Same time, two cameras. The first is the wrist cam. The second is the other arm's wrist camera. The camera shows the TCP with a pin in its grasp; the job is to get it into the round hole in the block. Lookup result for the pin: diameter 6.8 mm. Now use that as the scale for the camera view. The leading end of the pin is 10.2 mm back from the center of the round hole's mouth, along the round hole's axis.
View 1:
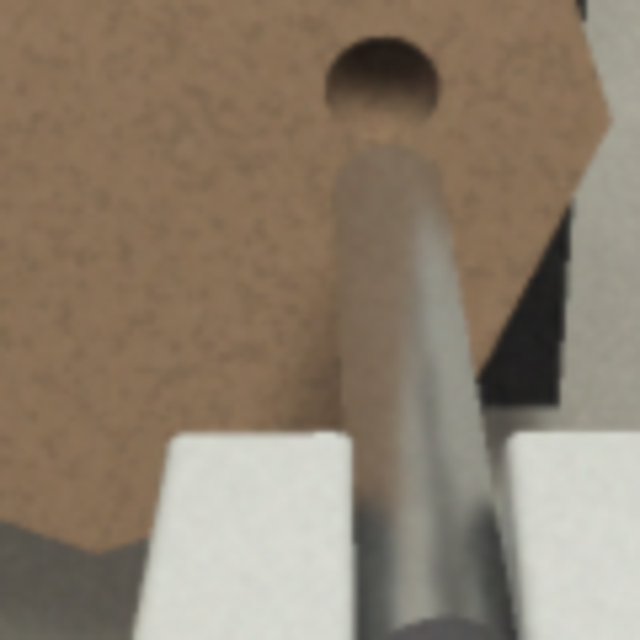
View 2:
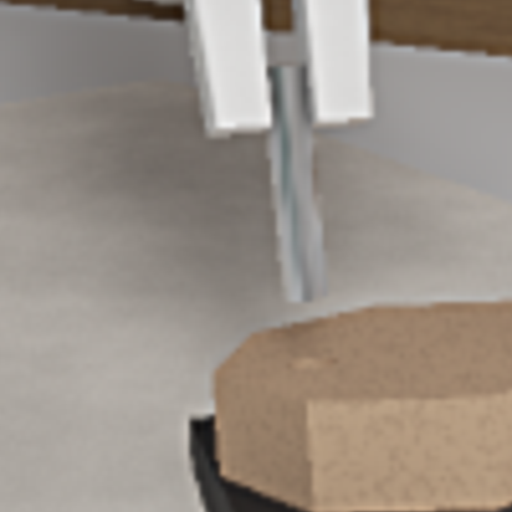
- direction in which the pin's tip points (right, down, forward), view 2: [0.07, 0.99, 0.16]
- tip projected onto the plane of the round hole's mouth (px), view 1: (381, 107)
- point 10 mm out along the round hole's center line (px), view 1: (388, 173)
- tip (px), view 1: (387, 195)
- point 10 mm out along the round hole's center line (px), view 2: (307, 300)
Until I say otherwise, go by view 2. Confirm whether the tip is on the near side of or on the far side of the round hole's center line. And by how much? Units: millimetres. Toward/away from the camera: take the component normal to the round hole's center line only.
1.3 mm to the far side
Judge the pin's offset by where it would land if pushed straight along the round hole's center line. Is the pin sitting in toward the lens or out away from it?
out
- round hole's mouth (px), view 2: (312, 363)
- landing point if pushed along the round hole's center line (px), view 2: (310, 361)
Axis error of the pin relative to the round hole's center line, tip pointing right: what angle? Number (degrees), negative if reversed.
1
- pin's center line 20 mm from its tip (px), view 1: (412, 423)
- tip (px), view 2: (306, 296)
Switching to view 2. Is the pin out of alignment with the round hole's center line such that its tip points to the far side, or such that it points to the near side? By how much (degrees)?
0 degrees
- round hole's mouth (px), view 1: (382, 88)
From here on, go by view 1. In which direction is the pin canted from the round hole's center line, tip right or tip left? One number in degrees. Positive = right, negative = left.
-1
